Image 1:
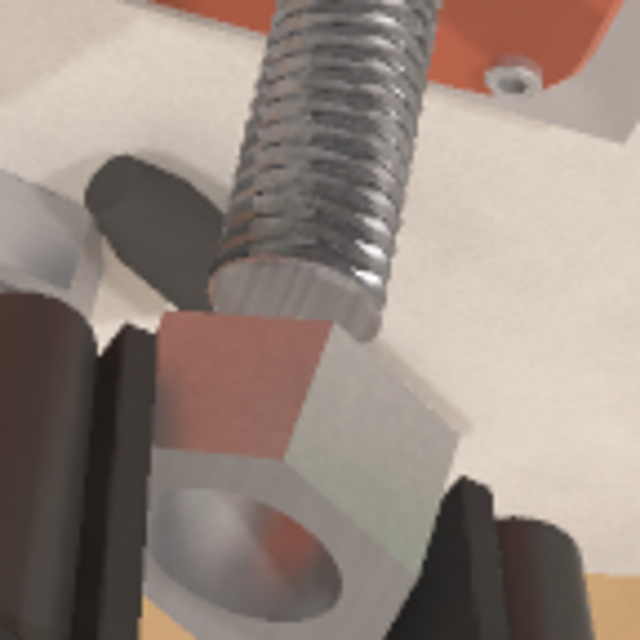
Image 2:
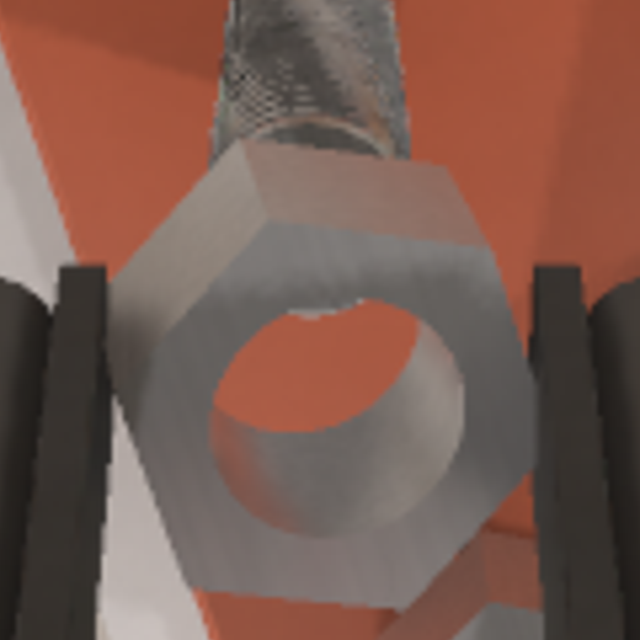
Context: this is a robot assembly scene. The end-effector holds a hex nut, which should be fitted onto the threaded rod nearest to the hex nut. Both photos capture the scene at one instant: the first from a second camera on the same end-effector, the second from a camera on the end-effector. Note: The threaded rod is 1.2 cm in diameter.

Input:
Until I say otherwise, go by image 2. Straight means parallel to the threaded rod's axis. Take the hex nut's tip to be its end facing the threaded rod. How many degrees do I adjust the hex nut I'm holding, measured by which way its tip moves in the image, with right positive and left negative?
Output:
10°
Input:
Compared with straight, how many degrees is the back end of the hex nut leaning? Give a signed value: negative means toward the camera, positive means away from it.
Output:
+4°
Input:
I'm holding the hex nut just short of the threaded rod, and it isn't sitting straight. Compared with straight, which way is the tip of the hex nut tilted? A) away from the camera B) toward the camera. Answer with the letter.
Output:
B
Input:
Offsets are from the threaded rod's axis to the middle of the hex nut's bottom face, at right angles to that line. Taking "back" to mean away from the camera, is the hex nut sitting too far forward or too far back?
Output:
too far back
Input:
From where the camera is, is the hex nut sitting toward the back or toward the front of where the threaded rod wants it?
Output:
back
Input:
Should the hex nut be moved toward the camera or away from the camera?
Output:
toward the camera
